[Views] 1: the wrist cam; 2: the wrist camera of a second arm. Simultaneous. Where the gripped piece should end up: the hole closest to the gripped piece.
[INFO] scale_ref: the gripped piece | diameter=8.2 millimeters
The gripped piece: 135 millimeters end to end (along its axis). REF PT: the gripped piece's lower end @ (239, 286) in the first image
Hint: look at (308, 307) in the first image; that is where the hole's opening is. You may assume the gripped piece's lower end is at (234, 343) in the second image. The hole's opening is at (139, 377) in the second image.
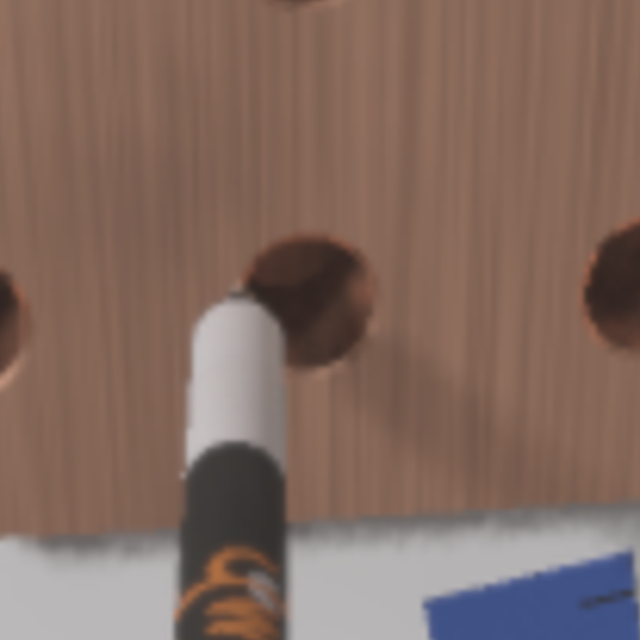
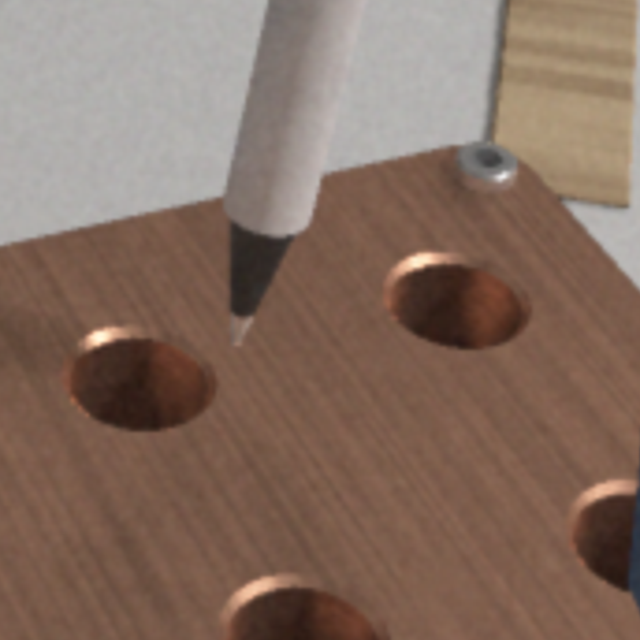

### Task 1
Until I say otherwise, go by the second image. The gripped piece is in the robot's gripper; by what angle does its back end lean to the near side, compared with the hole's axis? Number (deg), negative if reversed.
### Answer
-3
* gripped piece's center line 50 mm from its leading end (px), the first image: (234, 499)
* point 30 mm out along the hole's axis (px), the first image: (346, 421)
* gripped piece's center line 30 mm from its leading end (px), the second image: (297, 81)
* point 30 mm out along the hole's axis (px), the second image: (163, 128)
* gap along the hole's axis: 6.2 mm
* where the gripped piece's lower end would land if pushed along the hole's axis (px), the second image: (228, 391)
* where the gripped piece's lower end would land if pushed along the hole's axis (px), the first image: (234, 265)

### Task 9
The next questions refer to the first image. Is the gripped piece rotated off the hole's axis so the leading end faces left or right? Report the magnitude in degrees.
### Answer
right, 5°

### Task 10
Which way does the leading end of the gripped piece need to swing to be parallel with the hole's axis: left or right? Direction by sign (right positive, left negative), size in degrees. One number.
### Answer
-5

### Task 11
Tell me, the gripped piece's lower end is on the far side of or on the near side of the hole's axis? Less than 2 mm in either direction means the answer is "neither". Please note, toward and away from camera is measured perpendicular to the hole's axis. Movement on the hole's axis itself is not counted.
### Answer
near side

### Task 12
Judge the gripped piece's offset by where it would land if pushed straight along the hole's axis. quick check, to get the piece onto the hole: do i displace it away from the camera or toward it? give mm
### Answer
away from the camera, 6.4 mm
